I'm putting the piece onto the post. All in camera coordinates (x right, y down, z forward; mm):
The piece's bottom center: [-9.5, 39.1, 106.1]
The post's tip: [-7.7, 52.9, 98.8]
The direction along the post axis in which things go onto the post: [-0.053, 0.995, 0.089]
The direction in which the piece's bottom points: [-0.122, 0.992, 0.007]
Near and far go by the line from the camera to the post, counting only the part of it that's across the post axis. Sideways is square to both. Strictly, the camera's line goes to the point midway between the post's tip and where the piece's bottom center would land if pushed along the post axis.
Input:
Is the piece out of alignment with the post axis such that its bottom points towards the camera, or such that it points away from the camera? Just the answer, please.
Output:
towards
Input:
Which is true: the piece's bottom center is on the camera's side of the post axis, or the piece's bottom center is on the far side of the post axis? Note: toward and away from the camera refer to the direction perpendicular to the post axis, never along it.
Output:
far side
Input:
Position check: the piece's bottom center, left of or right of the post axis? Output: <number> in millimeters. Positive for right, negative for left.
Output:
-2.0
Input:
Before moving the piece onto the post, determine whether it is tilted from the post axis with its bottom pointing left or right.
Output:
left
